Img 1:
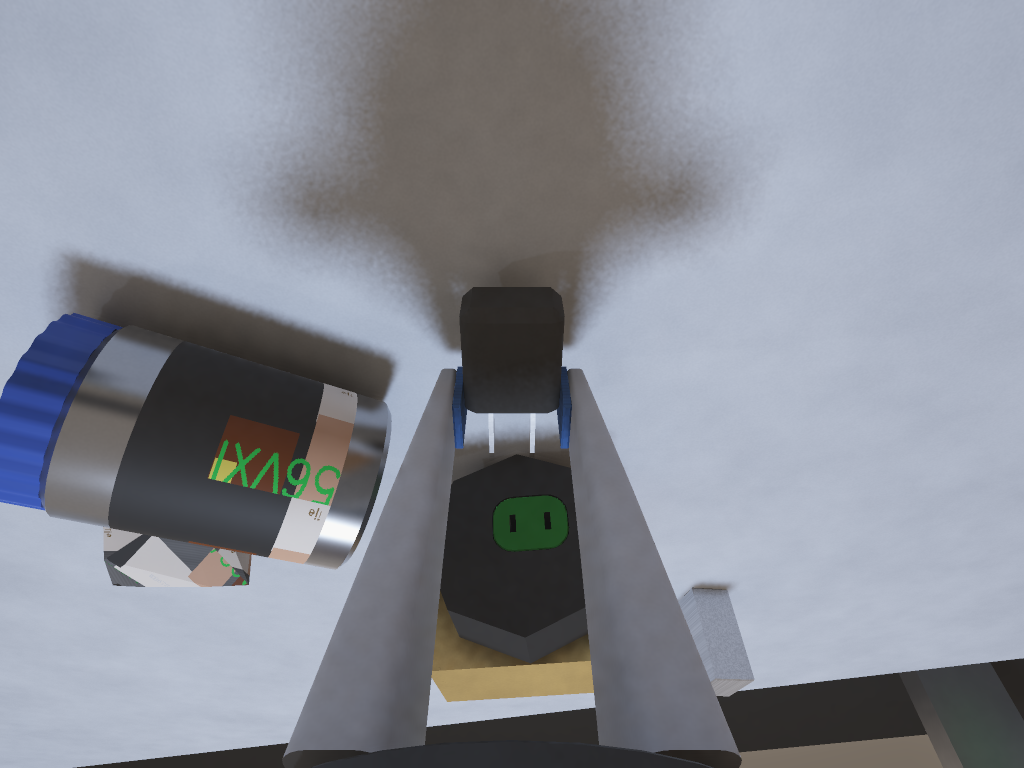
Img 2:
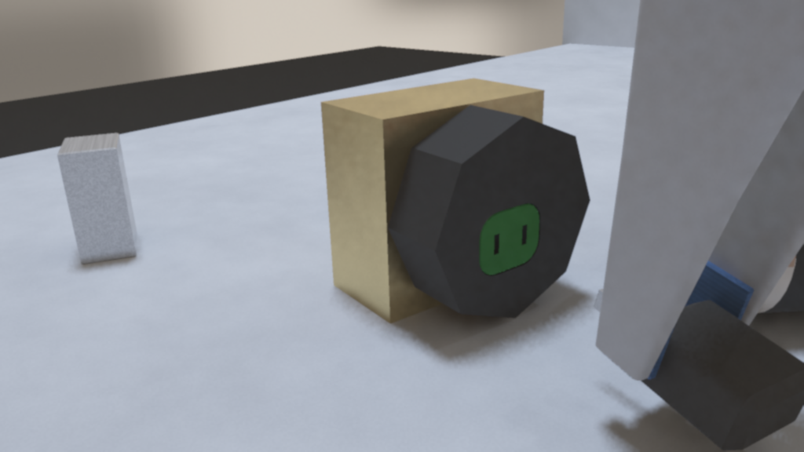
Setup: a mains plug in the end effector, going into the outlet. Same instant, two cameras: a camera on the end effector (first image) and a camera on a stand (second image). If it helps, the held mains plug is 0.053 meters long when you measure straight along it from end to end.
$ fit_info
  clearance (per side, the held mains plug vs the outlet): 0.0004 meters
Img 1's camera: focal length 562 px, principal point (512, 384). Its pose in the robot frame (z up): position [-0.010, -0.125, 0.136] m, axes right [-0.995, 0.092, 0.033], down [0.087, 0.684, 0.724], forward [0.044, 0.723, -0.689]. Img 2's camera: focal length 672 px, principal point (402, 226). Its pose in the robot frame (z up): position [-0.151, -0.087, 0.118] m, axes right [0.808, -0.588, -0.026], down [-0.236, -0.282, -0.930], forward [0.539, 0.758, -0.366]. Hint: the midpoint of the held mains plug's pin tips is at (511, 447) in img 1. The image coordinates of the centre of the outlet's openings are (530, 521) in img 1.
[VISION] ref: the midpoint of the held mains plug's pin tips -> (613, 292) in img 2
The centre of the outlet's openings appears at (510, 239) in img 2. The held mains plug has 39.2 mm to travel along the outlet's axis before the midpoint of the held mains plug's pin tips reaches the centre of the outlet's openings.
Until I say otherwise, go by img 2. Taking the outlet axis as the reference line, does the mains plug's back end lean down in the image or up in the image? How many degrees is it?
Down, 12.4°
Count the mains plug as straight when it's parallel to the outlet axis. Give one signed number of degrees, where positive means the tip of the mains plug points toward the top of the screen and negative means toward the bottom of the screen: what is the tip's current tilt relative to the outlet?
12.4
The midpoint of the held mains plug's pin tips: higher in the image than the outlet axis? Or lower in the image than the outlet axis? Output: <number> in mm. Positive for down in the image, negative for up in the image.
3
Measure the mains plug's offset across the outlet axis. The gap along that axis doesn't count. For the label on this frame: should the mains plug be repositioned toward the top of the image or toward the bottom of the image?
Top
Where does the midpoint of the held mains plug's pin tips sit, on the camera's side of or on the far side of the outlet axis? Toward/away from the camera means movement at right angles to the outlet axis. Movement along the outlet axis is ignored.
Far side
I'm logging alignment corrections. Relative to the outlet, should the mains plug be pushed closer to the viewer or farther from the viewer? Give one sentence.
It should be pushed closer to the viewer.
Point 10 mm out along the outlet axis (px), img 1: (528, 507)
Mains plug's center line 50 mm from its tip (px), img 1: (511, 307)
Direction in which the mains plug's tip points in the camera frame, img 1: [0.00, 0.82, 0.58]
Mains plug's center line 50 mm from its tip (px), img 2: (766, 407)
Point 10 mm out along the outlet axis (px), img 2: (533, 248)
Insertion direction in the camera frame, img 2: [-0.59, -0.28, 0.76]
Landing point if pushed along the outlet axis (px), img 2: (516, 250)
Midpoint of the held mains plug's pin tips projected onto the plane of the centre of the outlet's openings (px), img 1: (521, 510)
